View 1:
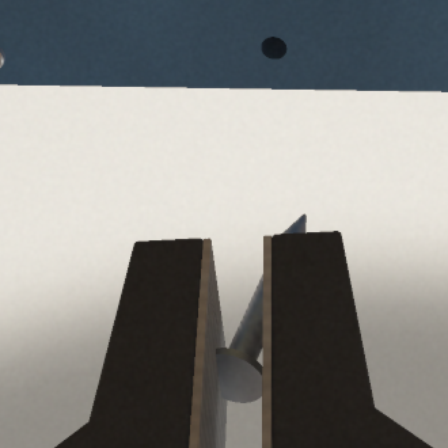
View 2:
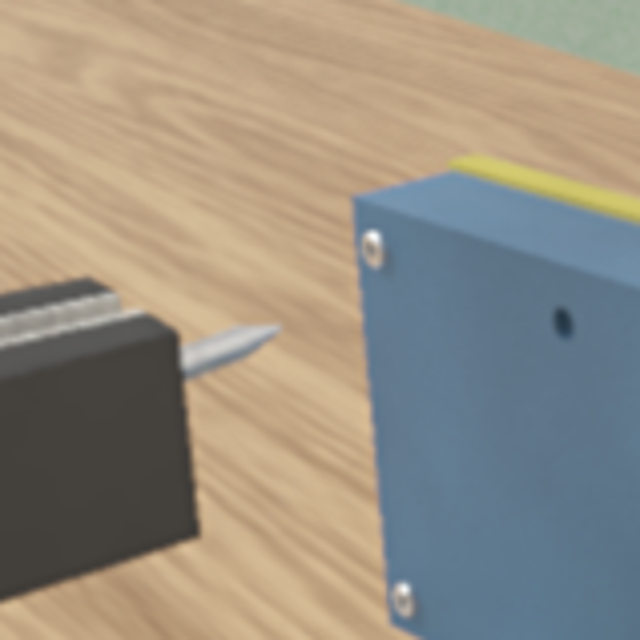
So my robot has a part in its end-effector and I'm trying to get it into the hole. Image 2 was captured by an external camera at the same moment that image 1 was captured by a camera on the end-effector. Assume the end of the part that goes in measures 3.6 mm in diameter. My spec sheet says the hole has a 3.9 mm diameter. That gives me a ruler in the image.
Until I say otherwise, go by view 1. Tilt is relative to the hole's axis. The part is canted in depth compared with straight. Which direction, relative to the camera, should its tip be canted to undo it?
Away from the camera

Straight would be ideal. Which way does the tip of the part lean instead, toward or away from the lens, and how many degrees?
Toward the lens, 2°

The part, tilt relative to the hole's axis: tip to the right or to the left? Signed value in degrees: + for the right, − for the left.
+10

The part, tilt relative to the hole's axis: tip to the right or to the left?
Right

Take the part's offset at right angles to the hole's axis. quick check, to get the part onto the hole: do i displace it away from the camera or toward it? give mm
toward the camera, 4.7 mm

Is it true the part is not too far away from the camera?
No

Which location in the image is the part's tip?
(304, 215)

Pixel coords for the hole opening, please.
(273, 48)

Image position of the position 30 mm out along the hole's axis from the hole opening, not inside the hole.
(245, 172)

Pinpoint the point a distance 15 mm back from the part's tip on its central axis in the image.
(270, 292)

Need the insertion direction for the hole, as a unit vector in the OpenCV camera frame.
[0.09, -0.65, 0.76]

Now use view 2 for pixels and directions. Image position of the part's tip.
(281, 327)

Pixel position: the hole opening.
(563, 323)

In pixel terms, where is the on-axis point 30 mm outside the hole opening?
(331, 398)

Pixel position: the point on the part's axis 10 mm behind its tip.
(205, 356)

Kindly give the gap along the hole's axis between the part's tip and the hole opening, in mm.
30.7

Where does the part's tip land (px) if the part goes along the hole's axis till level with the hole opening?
(520, 257)

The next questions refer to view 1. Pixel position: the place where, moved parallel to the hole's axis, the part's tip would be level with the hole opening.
(324, 85)
